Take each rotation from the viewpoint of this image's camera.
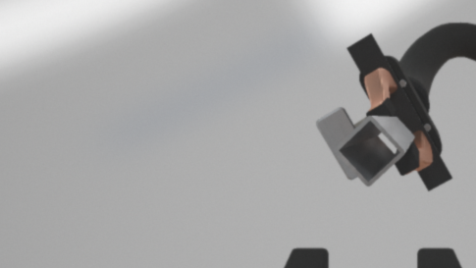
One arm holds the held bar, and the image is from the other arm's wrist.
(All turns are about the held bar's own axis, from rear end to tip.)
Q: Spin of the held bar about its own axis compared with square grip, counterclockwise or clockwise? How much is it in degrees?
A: 13° counterclockwise
